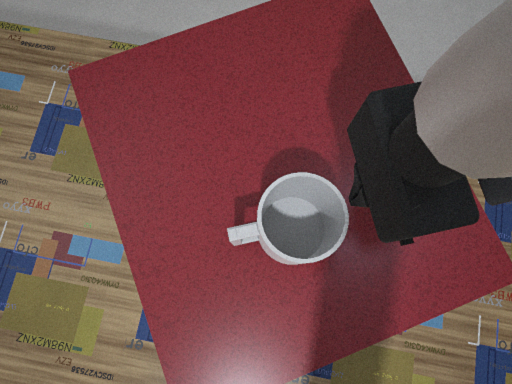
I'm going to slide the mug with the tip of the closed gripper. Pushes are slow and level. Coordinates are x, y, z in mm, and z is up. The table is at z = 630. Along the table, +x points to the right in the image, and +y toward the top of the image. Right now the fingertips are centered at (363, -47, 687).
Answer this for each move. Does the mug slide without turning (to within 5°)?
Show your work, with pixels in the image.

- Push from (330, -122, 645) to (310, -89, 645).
Center of mass: (290, 225)
Path: (318, 277) to (298, 246)
Looking along the push, its line passes 1 mm left of the center of mass.
That leaves almost no lever to turn it.
Answer: Yes.
